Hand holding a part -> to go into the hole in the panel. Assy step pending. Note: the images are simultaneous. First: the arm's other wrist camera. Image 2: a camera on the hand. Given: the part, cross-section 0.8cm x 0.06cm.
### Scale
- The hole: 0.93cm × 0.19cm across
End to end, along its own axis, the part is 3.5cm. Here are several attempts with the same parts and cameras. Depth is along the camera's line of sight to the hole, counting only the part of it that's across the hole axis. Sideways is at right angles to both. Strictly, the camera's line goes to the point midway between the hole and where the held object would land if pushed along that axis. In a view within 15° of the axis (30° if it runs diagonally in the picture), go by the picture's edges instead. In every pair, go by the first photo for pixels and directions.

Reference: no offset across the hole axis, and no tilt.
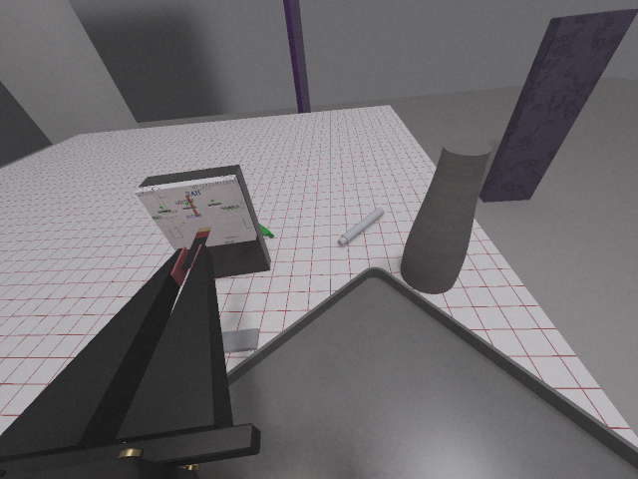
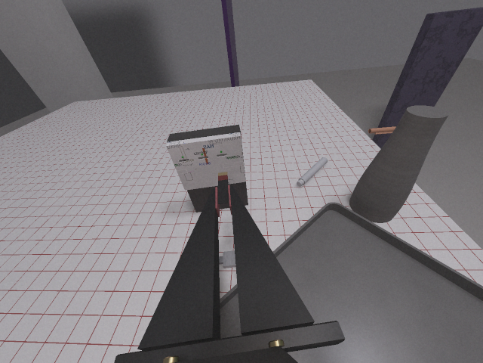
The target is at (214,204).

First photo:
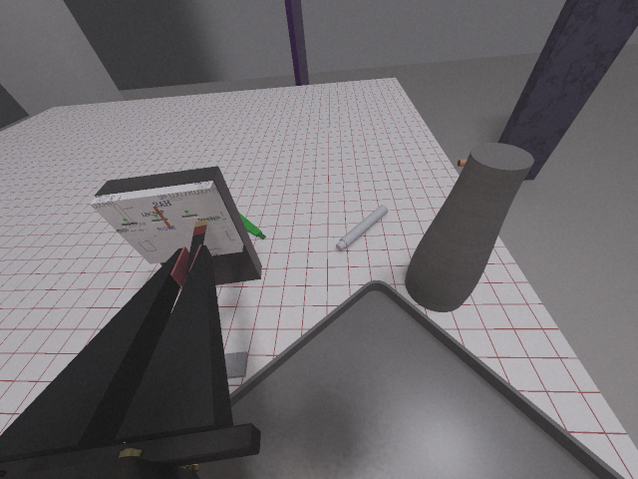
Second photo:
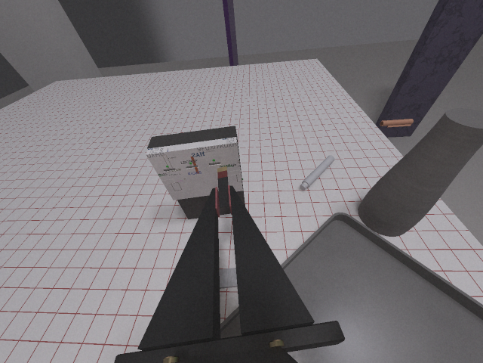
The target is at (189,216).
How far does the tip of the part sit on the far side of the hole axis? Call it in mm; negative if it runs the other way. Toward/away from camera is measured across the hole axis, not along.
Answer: 0.3

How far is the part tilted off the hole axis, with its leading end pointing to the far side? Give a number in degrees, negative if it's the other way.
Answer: -9.6

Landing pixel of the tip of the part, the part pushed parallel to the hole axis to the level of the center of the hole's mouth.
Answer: (201,220)
